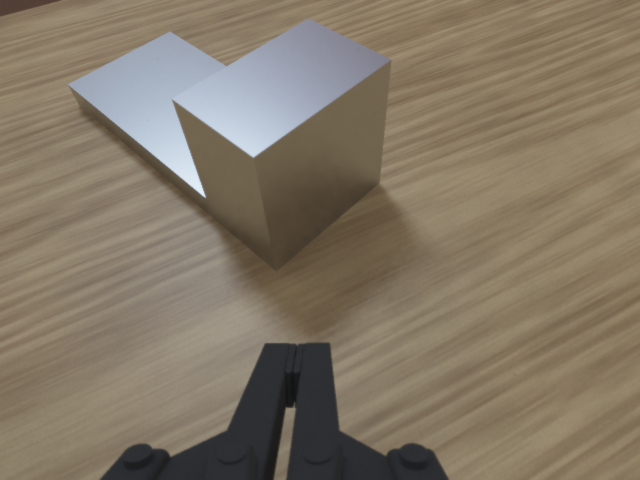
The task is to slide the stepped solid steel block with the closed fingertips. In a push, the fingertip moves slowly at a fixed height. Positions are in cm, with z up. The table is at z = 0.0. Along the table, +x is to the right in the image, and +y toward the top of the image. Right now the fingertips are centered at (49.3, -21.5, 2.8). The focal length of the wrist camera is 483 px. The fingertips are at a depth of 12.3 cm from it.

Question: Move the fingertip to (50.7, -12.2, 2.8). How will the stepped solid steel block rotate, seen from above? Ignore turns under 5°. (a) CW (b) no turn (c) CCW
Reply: c
